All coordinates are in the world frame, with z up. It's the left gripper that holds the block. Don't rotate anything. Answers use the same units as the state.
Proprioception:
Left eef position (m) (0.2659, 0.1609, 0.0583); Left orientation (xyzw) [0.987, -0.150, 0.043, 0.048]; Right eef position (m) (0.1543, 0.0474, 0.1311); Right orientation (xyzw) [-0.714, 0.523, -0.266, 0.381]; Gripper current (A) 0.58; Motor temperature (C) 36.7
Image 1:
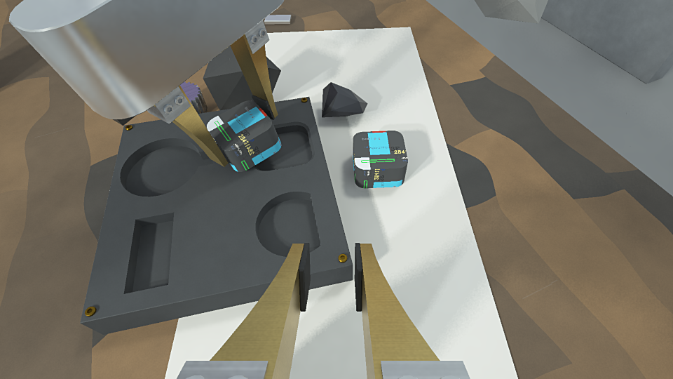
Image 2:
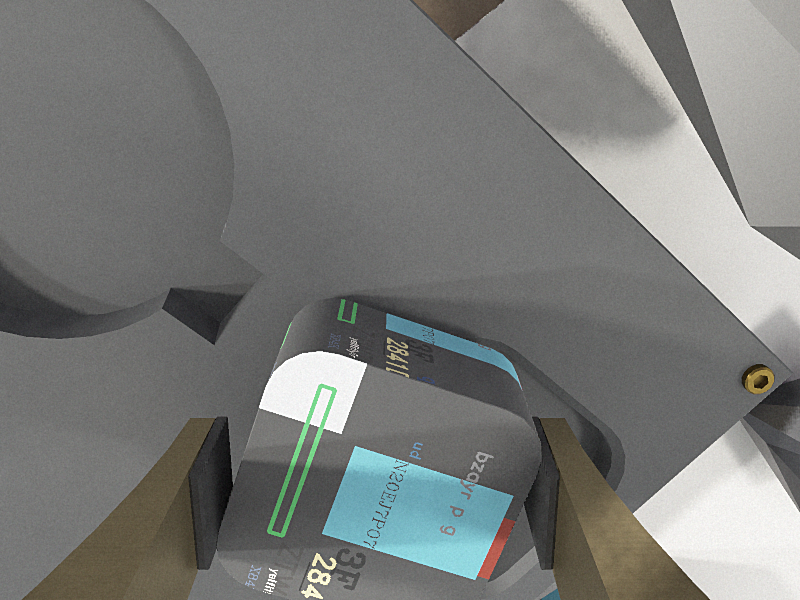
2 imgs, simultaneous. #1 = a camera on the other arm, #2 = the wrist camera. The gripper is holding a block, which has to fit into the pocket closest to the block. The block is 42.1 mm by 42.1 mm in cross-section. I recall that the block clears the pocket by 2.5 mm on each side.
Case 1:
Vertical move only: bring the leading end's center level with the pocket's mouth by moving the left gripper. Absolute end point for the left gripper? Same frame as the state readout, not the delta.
(0.2659, 0.1609, 0.0533)
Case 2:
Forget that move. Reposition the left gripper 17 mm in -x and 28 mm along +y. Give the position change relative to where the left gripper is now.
(-0.0170, 0.0280, 0.0000)
